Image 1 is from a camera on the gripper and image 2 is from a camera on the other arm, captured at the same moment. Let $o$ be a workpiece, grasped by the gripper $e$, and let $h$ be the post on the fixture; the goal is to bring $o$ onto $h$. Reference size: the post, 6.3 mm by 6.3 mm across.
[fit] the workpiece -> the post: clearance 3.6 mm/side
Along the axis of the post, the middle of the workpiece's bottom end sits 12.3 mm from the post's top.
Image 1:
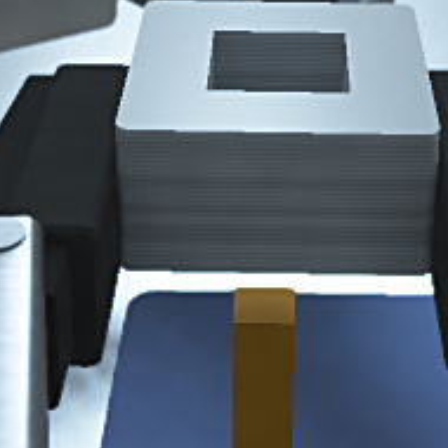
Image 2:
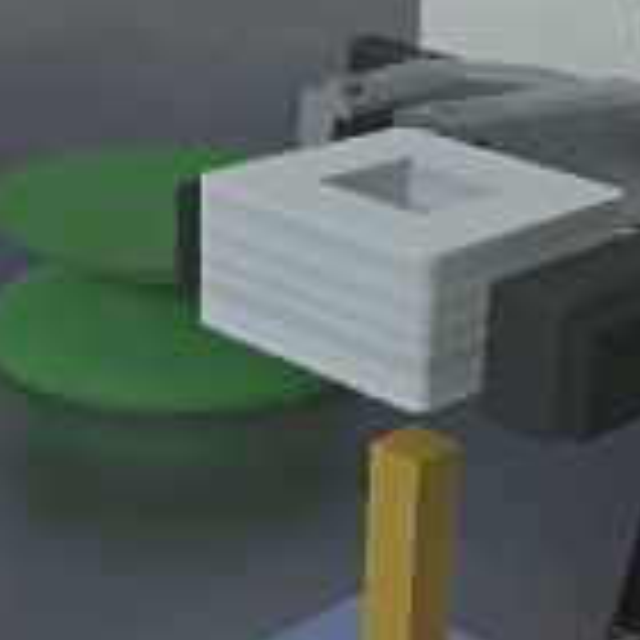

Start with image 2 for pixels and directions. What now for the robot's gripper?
It's lined up and straight, so slide it straight on.
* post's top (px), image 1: [264, 304]
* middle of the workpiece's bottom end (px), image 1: [276, 192]
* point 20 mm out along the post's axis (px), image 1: [267, 129]
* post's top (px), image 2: [416, 443]
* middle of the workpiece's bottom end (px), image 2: [407, 328]
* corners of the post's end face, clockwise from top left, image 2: [371, 442], [414, 424], [460, 444], [418, 463]
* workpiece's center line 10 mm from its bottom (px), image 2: [413, 231]
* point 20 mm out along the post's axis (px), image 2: [427, 254]
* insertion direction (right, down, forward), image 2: [-0.07, 0.93, 0.37]
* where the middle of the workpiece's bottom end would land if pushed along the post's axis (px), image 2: [401, 443]
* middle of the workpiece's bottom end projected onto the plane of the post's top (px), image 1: [274, 298]
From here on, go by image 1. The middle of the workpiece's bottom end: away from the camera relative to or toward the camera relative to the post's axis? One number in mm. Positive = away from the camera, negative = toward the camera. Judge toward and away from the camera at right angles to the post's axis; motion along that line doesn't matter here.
+1
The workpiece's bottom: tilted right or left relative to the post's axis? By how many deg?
0 degrees
